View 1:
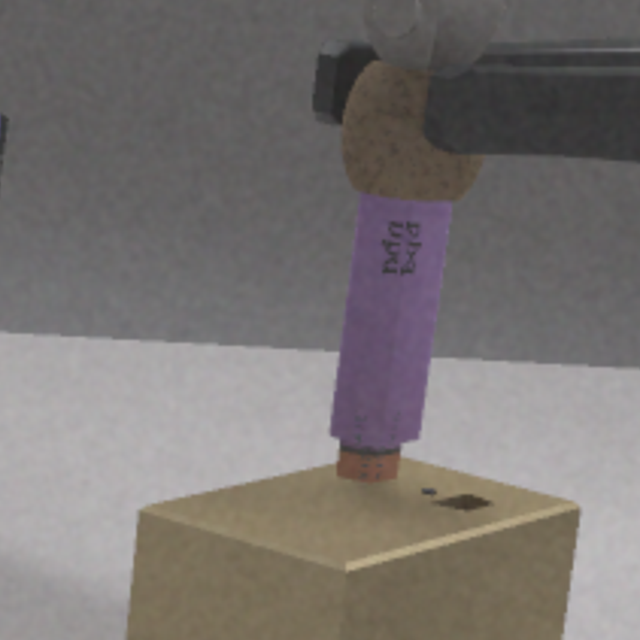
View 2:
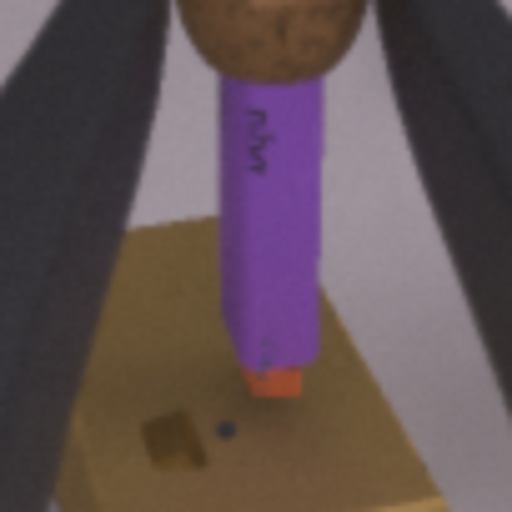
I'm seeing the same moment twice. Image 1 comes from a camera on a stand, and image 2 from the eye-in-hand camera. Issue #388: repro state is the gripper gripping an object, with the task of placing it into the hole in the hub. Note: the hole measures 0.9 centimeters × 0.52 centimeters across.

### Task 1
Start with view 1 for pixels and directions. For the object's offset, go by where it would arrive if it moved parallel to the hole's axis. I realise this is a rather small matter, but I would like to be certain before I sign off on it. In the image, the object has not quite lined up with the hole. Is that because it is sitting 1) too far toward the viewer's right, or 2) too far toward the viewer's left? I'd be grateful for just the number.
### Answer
2
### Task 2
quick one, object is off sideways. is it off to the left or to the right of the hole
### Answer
to the left
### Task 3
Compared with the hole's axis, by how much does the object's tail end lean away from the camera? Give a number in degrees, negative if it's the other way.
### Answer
1.0
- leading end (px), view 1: [368, 476]
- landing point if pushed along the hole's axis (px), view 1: [367, 488]
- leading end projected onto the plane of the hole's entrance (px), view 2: [267, 386]
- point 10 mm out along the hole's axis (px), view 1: [474, 426]
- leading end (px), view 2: [267, 373]
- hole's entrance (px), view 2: [172, 442]
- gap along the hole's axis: 1.6 mm
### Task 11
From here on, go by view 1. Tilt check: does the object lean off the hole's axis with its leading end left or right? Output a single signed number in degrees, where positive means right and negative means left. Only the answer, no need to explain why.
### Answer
-0.7
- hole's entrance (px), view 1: [464, 502]
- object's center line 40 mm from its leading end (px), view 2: [270, 12]
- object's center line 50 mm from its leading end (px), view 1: [421, 83]
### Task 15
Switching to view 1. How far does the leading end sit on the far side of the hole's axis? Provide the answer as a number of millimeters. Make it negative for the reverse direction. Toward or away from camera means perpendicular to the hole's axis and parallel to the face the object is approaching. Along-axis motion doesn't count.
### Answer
1.1
